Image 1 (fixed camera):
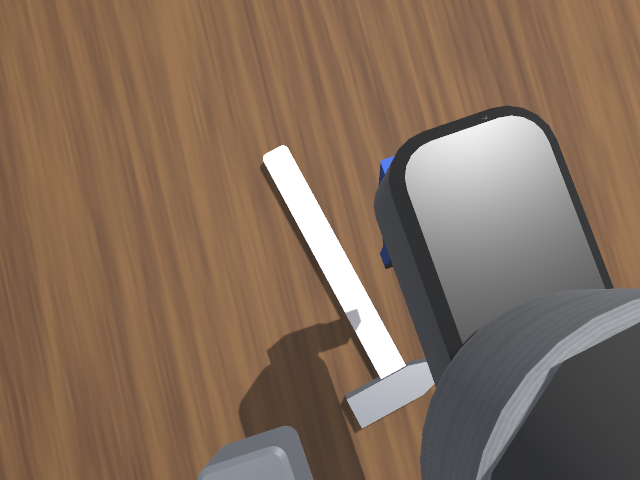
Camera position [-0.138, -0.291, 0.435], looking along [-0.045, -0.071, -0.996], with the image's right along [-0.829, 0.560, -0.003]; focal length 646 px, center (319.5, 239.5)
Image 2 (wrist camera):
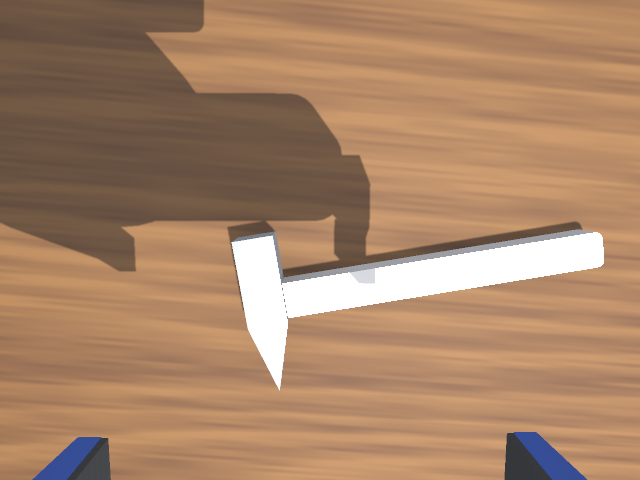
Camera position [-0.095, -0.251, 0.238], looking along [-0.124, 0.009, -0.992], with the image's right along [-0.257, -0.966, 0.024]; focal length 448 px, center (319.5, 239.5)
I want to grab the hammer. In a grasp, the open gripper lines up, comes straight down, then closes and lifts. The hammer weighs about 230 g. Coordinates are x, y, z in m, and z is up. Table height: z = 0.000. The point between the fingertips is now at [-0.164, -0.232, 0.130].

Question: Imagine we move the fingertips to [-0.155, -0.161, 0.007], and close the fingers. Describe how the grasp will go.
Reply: A finger hits the hammer on the way in.

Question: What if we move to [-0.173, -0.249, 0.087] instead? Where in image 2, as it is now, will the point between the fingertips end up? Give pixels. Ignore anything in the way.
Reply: [360, 401]

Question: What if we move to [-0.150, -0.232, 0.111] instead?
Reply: [297, 381]

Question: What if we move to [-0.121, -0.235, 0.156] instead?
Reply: [264, 338]

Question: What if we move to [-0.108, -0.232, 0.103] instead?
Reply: [261, 242]
